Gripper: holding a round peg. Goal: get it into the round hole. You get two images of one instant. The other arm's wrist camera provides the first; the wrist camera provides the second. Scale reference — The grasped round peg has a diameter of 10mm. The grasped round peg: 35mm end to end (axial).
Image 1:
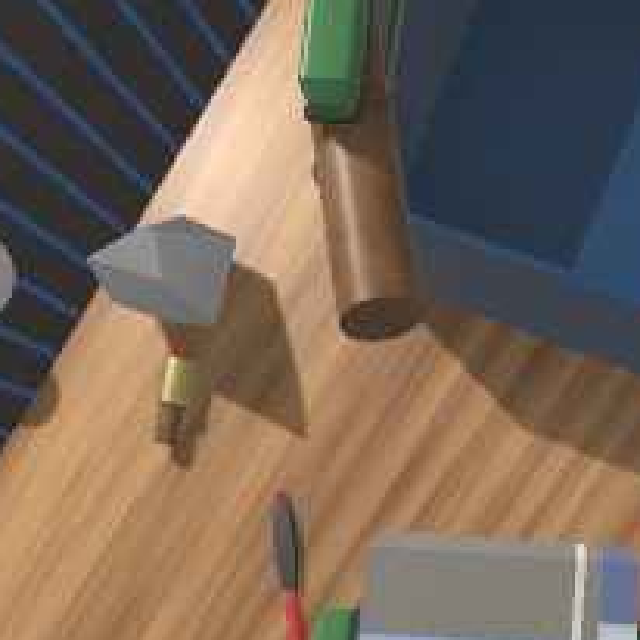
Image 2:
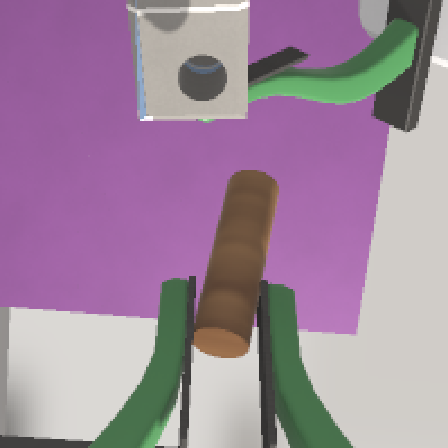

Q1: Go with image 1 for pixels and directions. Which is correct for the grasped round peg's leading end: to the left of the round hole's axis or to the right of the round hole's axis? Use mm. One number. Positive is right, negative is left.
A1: -10.9

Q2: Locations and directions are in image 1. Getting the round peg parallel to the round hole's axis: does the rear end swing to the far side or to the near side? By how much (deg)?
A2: 11° to the near side

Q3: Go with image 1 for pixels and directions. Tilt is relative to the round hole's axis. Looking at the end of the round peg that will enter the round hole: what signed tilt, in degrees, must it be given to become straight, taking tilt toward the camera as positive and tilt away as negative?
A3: -11°

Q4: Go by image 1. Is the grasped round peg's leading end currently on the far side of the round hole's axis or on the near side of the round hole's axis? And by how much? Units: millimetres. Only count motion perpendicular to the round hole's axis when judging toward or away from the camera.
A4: 9.7 mm to the near side

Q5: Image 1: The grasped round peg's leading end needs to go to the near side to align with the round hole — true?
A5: no

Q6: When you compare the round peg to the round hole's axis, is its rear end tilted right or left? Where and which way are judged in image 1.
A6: left
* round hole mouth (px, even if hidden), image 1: [456, 541]
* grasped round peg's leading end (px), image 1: [381, 319]
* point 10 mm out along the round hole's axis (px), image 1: [462, 461]
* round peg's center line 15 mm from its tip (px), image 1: [364, 203]
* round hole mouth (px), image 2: [202, 78]
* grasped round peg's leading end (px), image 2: [253, 187]
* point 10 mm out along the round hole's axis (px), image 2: [201, 103]
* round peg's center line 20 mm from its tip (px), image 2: [235, 271]
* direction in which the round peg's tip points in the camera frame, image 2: [0.22, -0.83, 0.52]
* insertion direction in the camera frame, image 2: [0.05, -0.70, 0.71]
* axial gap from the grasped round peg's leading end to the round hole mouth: 23.9 mm
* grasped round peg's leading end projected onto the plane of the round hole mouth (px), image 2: [250, 122]
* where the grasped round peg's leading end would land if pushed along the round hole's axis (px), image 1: [367, 526]

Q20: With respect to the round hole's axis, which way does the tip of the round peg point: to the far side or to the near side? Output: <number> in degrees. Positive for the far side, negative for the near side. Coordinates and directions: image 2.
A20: -13

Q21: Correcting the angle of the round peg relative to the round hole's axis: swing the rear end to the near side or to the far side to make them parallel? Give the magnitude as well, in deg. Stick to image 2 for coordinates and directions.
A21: 13° to the near side
